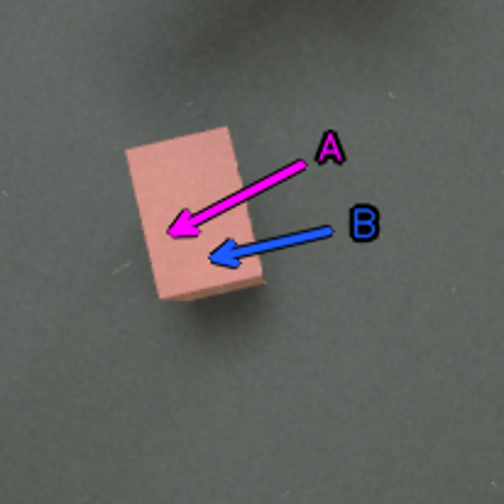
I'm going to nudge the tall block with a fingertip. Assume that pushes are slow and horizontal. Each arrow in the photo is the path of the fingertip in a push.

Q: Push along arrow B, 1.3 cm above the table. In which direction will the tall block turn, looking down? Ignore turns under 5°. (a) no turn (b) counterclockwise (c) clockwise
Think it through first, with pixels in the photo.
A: The push goes from (328, 231) to (214, 257).
In the photo, it goes mostly left.
The center of mass is at (204, 225). Projected to the push's height, it's at (210, 232).
The push's line passes below the center of mass.
Pushing left, below the center of mass, turns it clockwise.
Answer: c
